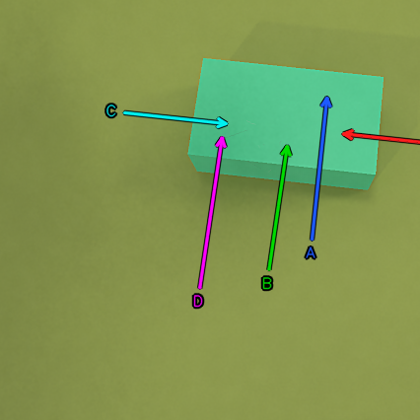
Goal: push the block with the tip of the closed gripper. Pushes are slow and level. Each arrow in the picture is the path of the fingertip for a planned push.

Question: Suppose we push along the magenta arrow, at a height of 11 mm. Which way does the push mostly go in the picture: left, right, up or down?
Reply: up

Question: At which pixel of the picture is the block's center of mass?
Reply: [287, 125]

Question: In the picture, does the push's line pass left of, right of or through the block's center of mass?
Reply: Left of it

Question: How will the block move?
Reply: It slides, and turns clockwise by about 30° (seen from above).
